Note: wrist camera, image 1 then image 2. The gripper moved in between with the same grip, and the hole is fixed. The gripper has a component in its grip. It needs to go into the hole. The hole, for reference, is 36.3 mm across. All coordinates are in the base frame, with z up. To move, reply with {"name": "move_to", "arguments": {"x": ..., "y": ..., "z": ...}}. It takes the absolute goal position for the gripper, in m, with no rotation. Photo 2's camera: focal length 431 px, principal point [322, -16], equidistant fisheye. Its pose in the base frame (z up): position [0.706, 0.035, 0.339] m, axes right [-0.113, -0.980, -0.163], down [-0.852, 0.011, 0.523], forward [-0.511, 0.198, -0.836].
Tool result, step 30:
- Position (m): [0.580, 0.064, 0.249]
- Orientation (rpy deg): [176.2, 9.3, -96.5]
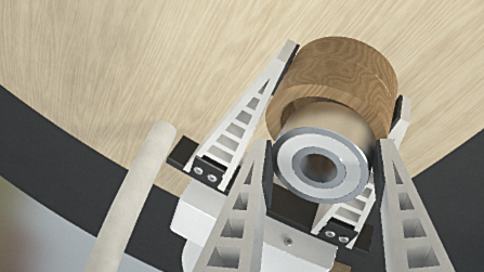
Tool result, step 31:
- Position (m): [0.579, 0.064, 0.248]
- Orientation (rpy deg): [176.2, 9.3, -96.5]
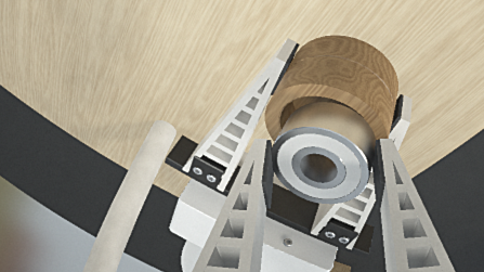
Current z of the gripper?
0.248 m
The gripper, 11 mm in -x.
{"name": "move_to", "arguments": {"x": 0.568, "y": 0.064, "z": 0.248}}
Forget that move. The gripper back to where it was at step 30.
{"name": "move_to", "arguments": {"x": 0.580, "y": 0.064, "z": 0.249}}
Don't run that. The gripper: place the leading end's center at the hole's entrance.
{"name": "move_to", "arguments": {"x": 0.579, "y": 0.067, "z": 0.244}}
